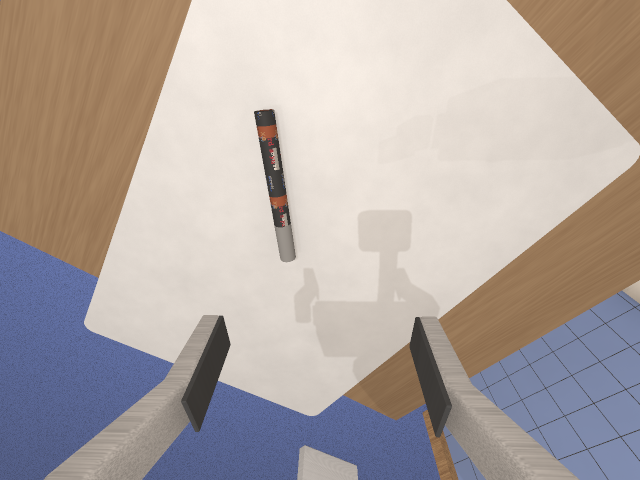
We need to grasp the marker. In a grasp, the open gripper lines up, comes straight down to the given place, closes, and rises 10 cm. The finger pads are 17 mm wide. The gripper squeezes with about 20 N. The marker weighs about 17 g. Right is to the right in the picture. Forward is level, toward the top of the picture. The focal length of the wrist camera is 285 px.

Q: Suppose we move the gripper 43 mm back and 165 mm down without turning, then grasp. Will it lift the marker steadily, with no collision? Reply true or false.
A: false
